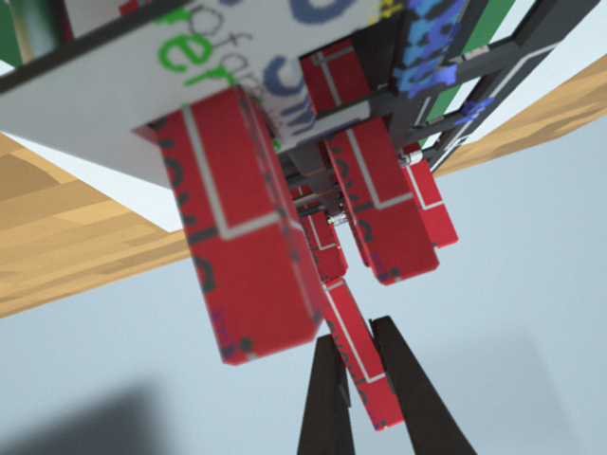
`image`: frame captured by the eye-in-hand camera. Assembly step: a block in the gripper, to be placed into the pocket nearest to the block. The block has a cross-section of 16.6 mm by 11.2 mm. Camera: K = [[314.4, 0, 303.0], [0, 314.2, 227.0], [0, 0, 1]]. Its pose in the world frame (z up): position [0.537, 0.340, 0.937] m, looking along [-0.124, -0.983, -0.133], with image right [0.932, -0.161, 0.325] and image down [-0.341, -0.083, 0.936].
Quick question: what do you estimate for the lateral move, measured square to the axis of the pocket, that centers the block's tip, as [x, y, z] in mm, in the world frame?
[0.7, -1.1, 0.0]
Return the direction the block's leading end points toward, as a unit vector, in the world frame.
[-0.12, -0.12, -0.99]
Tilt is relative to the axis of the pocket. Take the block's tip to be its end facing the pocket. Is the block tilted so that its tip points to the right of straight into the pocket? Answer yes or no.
no
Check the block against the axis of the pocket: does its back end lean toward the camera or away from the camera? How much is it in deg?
Toward, 8°
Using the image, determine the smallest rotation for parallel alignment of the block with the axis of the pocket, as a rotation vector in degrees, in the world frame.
[7, -7, 0]
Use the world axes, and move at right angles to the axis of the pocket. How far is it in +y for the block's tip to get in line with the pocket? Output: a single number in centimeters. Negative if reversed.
-0.1
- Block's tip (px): [328, 282]
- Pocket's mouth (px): [305, 210]
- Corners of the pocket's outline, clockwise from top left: [284, 212], [317, 200], [323, 207], [294, 218]
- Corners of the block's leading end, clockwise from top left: [313, 287], [337, 275], [341, 277], [319, 287]
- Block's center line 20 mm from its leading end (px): [352, 333]
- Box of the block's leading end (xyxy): [313, 275, 341, 287]
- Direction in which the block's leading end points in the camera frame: [-0.41, -0.87, 0.27]
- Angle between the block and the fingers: 63°
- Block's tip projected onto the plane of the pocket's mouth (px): [302, 210]
